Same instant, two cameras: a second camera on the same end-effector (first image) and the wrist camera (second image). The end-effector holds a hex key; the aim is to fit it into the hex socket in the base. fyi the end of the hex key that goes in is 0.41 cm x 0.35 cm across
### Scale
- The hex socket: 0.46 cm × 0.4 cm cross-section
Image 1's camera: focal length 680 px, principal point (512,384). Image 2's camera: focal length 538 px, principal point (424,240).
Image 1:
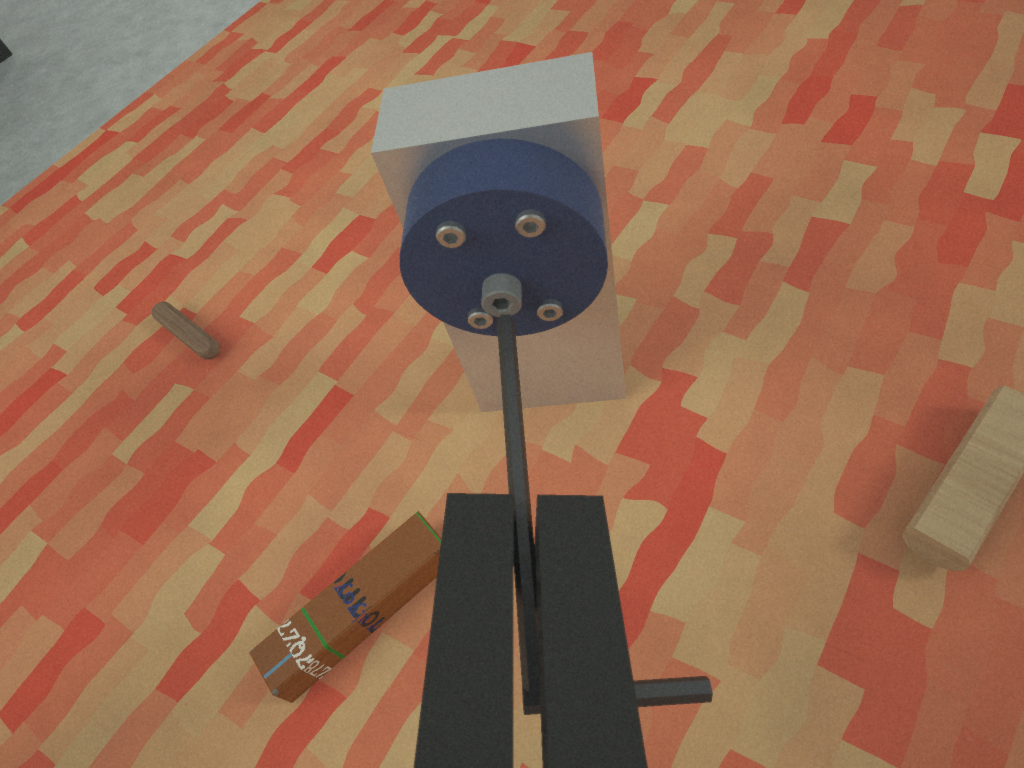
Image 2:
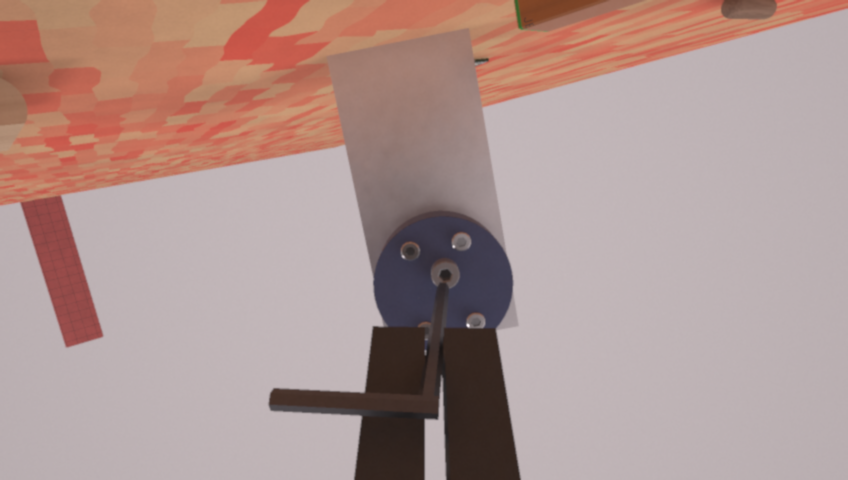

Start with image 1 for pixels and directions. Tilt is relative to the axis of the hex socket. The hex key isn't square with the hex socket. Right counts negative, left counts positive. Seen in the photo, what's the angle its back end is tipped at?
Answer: -4°
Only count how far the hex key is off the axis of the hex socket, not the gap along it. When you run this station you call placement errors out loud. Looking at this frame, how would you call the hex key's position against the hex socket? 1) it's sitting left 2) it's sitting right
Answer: 2
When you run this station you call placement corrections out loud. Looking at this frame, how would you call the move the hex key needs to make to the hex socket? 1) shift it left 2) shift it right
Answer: 1
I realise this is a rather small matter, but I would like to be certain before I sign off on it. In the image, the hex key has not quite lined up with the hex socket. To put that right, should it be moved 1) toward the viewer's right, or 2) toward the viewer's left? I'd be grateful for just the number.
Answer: 2
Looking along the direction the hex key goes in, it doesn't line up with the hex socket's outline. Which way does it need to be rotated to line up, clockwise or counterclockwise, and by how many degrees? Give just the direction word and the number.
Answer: counterclockwise 12
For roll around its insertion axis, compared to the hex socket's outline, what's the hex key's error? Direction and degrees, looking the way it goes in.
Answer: Clockwise 12°
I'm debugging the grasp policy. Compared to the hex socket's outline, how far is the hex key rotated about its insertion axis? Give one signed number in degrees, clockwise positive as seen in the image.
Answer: 12°
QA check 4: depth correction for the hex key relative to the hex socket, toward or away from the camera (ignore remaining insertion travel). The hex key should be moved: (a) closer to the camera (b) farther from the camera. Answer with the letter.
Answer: b
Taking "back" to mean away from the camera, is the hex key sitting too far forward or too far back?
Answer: too far forward
